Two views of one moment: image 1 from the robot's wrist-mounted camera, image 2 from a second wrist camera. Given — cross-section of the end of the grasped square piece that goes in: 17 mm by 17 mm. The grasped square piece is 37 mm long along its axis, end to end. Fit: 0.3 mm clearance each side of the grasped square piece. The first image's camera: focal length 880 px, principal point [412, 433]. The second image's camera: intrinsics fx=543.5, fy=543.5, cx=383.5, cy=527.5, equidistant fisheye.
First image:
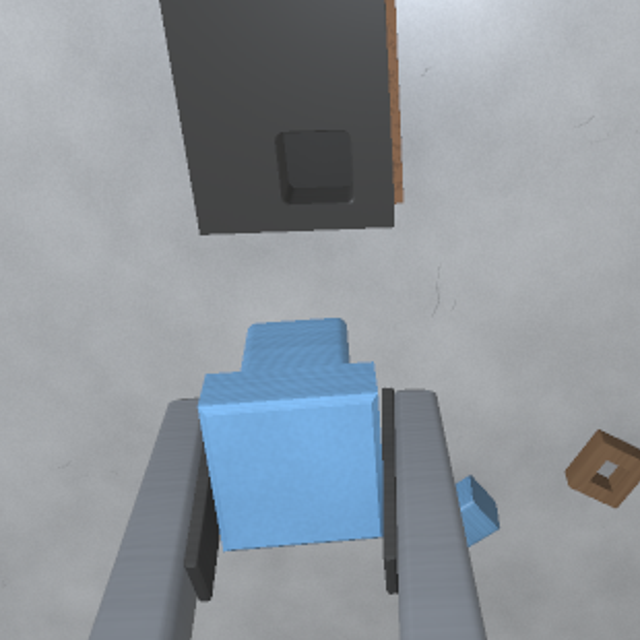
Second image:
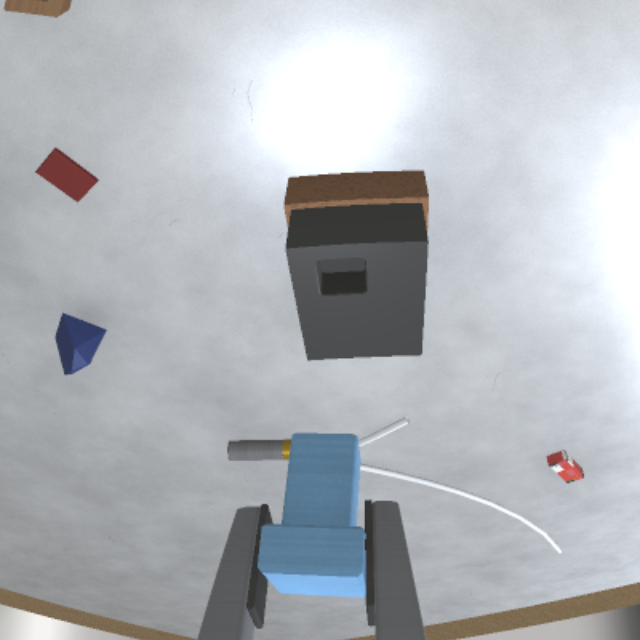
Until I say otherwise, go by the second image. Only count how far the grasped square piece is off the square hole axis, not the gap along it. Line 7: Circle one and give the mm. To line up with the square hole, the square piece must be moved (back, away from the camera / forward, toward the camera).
Back, away from the camera, 10.2 mm

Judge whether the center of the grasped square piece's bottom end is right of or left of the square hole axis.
Left

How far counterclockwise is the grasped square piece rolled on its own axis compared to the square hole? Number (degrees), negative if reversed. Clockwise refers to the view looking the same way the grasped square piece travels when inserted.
0.0

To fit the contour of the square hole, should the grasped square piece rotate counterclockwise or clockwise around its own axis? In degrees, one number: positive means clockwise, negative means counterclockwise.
0.0

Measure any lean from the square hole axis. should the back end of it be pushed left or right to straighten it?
right

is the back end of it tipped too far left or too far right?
left

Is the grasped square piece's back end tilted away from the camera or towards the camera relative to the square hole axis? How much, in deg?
Away, 4.2°

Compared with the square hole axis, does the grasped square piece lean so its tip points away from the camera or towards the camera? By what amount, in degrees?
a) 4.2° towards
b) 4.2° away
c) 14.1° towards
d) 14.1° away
a
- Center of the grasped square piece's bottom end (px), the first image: [301, 365]
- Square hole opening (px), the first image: [315, 169]
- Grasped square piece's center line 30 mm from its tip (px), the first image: [298, 452]
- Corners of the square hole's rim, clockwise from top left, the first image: [275, 134], [348, 131], [353, 202], [284, 205]
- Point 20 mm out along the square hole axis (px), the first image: [309, 195]
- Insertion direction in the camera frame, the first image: [-0.02, -0.55, 0.84]
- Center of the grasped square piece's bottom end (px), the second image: [327, 448]
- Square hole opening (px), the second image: [341, 277]
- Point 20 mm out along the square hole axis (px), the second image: [341, 314]
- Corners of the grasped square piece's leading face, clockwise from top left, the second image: [290, 432], [357, 433], [361, 463], [301, 462]
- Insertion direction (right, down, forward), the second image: [-0.04, -0.92, 0.39]
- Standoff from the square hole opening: 0.0808 m
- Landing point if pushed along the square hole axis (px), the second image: [333, 256]
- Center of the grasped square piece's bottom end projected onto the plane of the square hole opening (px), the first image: [328, 210]

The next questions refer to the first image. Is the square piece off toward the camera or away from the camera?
away from the camera

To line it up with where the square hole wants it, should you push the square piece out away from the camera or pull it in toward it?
Pull in
